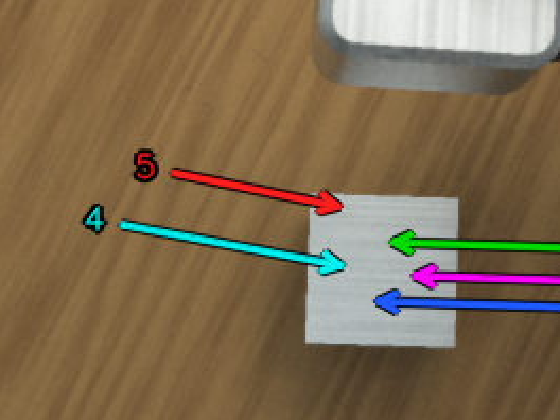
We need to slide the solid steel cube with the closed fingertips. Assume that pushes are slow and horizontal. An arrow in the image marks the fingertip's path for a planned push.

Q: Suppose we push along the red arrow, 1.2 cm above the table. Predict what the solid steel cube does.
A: It slides, and turns clockwise by about 45° (seen from above).
